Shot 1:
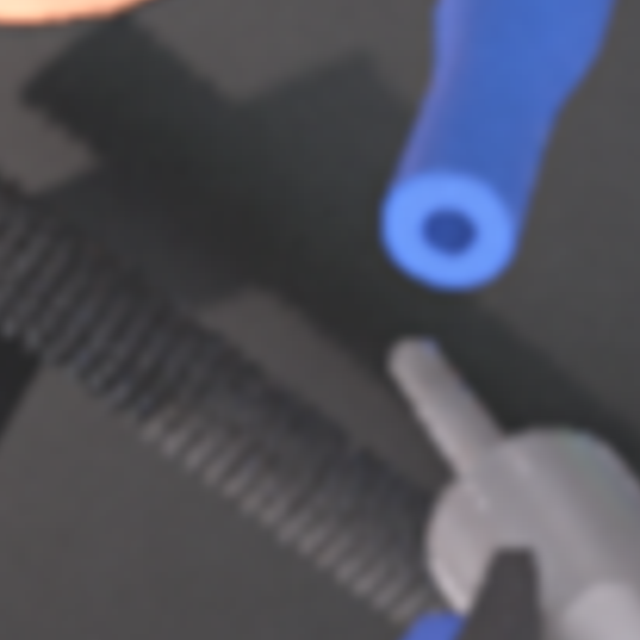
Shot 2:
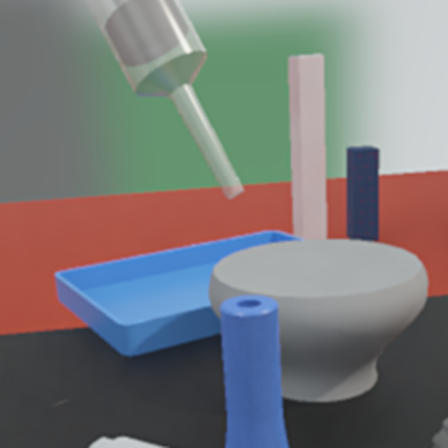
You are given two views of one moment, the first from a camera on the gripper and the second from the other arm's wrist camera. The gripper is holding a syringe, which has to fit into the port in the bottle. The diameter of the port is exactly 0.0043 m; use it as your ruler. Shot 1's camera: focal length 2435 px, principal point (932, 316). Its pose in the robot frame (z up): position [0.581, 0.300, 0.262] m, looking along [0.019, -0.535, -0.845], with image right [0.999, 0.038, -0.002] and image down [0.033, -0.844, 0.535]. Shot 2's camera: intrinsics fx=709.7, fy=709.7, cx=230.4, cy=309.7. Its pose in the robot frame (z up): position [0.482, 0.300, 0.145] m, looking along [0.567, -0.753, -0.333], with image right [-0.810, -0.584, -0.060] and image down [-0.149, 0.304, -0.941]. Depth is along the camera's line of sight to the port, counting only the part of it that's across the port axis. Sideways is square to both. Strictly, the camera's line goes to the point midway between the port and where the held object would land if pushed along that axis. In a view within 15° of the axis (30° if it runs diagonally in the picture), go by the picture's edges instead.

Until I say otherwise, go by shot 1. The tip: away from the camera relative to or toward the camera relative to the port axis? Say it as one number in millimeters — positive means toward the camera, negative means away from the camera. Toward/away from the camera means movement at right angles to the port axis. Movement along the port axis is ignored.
+1.1
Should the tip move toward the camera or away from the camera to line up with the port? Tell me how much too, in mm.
away, 1.1 mm
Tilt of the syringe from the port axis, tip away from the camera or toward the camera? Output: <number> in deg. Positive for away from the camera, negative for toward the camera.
+13
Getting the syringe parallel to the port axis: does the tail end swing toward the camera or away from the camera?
away
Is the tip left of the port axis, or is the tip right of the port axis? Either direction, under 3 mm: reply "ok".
ok
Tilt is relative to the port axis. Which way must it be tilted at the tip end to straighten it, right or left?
right
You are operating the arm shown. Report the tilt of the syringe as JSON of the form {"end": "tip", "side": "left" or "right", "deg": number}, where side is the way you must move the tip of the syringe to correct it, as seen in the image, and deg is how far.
{"end": "tip", "side": "right", "deg": 27}
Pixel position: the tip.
(412, 359)
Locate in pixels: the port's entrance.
(449, 232)
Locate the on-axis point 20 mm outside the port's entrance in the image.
(398, 382)
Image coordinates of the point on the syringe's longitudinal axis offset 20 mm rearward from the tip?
(521, 510)
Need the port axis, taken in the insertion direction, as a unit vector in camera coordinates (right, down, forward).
[0.00, -0.54, 0.84]
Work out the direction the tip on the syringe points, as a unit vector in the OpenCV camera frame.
[-0.49, -0.45, 0.74]
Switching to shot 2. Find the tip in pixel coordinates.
(235, 194)
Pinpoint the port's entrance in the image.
(248, 303)
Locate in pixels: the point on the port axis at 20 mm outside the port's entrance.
(242, 185)
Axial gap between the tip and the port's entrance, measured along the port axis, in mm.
18.6 mm
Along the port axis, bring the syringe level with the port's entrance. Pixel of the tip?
(241, 304)
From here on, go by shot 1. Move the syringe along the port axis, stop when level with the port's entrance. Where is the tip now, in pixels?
(458, 221)
